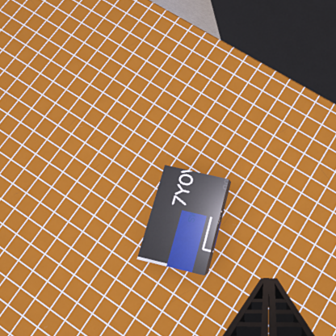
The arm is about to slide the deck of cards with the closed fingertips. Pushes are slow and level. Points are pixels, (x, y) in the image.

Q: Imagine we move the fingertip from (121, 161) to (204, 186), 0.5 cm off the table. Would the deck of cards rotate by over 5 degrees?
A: Yes.

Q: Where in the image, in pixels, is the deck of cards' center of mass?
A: (186, 218)

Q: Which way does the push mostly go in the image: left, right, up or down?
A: right
